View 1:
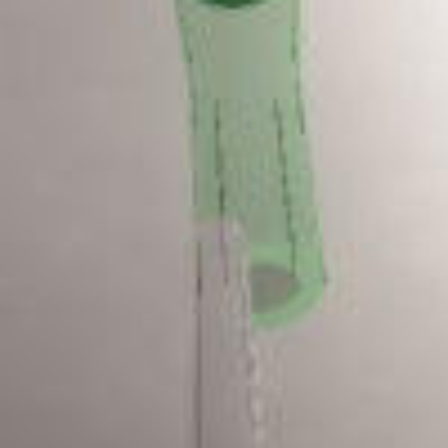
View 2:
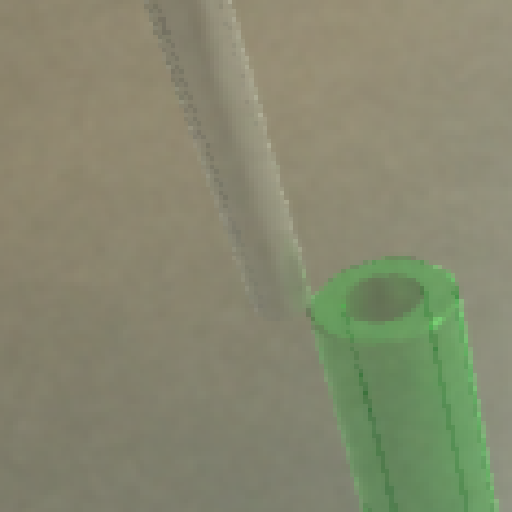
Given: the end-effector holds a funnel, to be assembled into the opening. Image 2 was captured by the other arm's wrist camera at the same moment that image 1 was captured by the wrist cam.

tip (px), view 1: x=219, y=235
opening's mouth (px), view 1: x=261, y=287
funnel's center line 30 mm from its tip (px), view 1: x=226, y=437
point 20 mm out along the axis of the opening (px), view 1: x=271, y=417
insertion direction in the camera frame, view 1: [-0.02, -0.54, 0.84]
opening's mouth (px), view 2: x=383, y=297
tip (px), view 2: x=283, y=302
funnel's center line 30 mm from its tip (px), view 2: x=194, y=22
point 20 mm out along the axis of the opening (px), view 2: x=343, y=120
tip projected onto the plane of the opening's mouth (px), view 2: x=284, y=305
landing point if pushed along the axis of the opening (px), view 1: x=219, y=233
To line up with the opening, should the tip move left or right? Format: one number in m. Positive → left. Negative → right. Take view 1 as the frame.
-0.0044
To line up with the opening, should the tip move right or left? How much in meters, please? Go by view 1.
right, 0.0044 m
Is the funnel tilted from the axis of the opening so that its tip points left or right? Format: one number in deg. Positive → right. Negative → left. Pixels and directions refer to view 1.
1
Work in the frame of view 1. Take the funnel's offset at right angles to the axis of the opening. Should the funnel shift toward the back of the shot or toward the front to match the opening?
Toward the back
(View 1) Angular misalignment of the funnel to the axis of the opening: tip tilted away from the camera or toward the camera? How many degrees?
away, 1°
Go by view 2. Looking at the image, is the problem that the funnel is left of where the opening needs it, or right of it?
It's left of it.
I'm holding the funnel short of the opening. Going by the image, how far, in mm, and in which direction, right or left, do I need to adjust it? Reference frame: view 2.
9.9 mm, right
